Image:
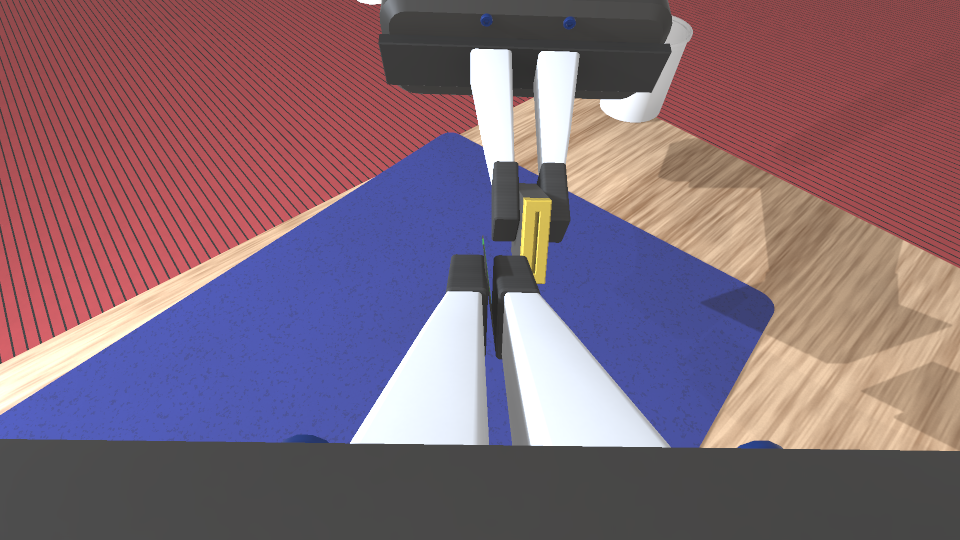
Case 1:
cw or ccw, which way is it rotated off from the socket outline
ccw
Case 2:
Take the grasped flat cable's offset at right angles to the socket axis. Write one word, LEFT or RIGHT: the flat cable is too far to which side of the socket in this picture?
LEFT
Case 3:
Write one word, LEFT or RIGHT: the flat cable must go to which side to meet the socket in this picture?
RIGHT
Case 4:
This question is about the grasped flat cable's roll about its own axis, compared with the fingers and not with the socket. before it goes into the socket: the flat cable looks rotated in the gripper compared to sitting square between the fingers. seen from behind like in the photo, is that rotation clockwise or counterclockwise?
counterclockwise
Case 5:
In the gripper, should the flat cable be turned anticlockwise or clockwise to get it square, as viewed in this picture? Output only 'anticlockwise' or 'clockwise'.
clockwise
